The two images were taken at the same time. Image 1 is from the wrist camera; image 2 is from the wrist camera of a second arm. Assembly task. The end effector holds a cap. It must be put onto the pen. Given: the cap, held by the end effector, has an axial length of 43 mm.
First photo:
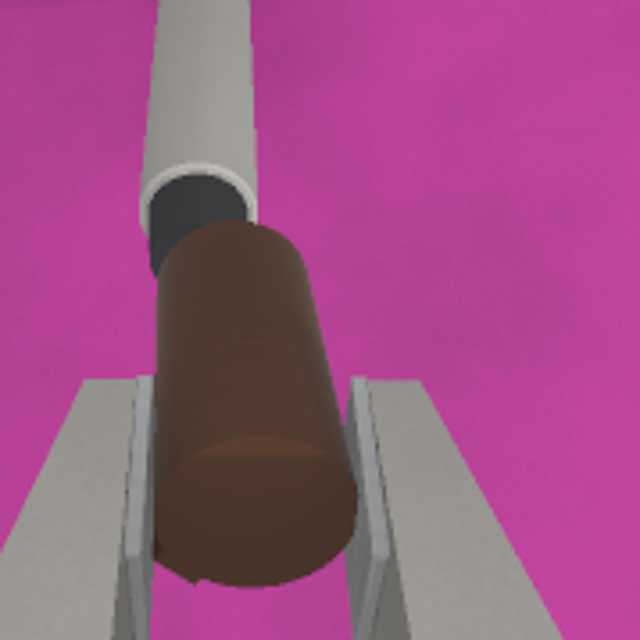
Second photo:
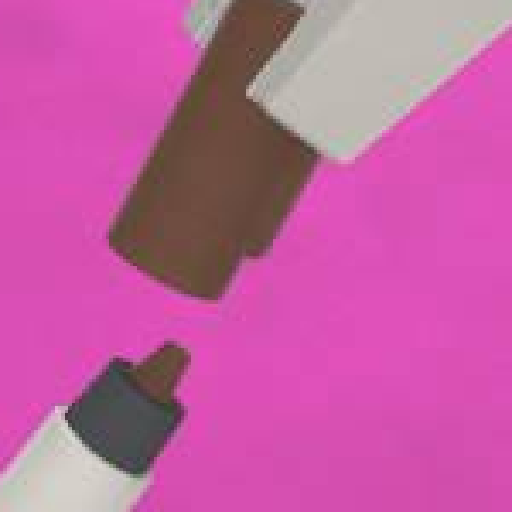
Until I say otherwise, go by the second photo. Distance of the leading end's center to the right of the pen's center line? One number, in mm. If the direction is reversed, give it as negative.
-9.6
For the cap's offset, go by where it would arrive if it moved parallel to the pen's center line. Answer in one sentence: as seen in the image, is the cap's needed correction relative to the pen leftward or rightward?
Its needed correction is rightward.
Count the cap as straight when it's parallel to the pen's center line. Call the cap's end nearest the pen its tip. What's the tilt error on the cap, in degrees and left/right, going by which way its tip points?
9° right
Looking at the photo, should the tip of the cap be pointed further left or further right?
It should be pointed further left.
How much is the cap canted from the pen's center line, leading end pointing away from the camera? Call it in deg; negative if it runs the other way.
+3
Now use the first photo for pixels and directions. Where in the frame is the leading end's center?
x=232, y=288
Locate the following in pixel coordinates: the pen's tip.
x=196, y=293
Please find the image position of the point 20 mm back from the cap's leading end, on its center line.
x=242, y=377
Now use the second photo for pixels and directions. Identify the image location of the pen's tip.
x=179, y=350
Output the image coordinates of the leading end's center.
x=163, y=267
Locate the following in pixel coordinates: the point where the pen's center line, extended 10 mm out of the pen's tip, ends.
x=220, y=299
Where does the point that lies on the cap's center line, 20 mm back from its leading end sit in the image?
x=227, y=151
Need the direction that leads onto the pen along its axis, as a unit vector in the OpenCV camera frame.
[-0.62, 0.76, 0.17]
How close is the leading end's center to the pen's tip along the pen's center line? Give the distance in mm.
8.5 mm
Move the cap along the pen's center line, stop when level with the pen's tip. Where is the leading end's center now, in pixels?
x=129, y=311
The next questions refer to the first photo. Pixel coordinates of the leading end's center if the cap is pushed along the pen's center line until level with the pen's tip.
x=232, y=248
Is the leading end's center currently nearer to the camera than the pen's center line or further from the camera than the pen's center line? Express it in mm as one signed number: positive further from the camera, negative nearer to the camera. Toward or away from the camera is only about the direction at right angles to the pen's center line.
-8.2
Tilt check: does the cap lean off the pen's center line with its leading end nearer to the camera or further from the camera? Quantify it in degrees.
10 deg further
